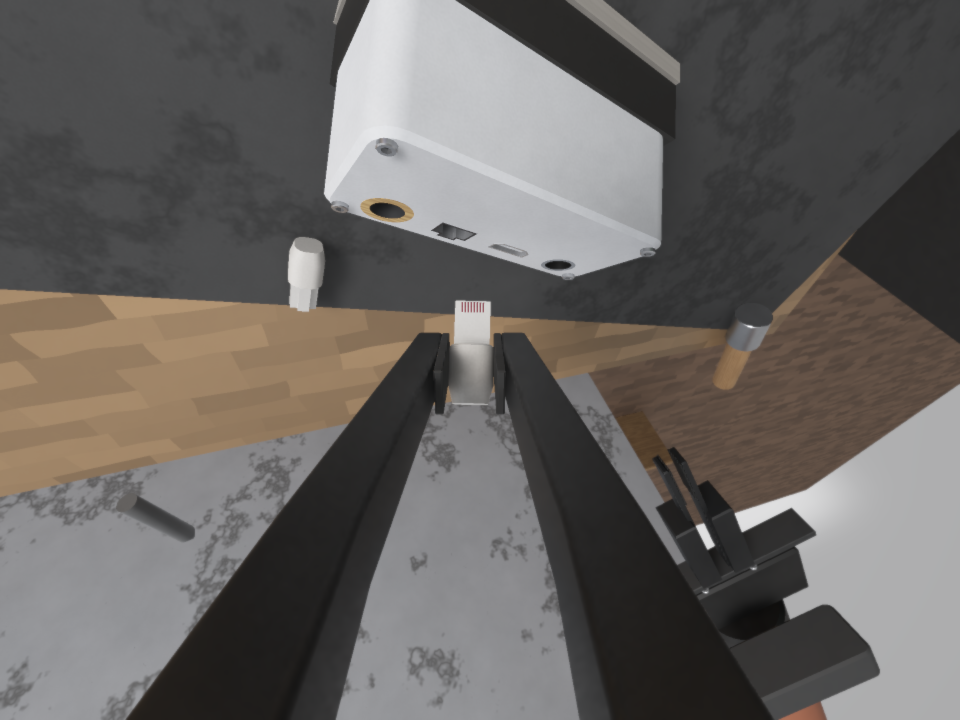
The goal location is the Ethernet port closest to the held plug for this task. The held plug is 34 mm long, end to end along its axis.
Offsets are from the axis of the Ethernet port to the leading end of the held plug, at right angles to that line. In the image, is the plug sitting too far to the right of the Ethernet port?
Yes

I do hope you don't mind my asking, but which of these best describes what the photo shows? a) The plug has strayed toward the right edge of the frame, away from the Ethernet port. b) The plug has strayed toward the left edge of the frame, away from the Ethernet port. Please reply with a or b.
a

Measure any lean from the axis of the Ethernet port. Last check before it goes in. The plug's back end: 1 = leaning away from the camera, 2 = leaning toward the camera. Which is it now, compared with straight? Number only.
2

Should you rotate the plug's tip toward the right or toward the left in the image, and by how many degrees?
Toward the right, 2°

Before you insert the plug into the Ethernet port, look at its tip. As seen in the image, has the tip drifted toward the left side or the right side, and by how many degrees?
The left side, 2 degrees
